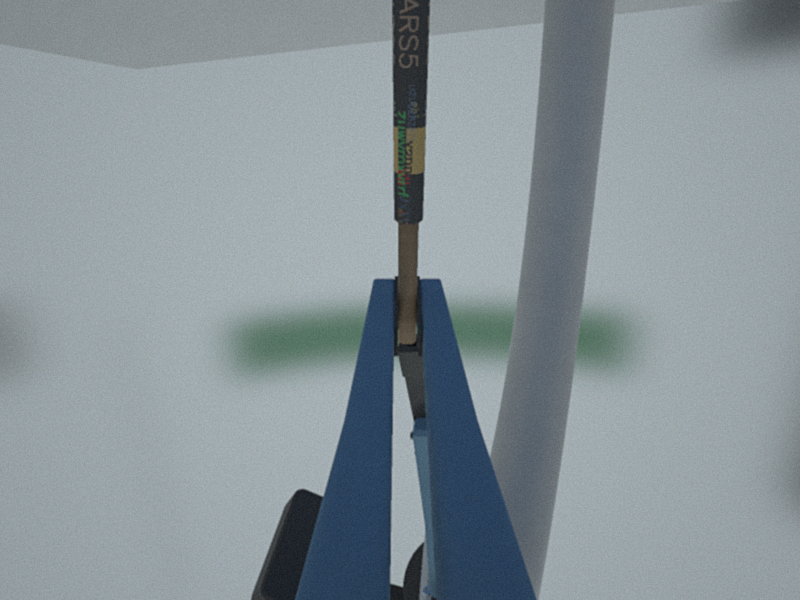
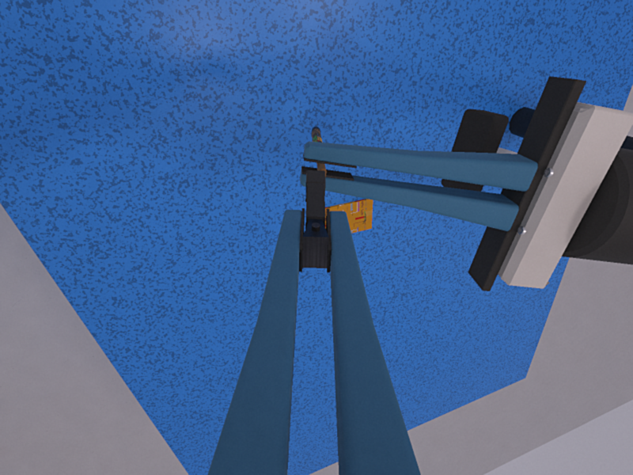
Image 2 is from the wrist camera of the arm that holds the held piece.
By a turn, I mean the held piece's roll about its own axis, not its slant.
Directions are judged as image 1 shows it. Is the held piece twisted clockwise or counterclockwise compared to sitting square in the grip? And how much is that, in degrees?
0.0°
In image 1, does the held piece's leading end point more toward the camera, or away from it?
toward
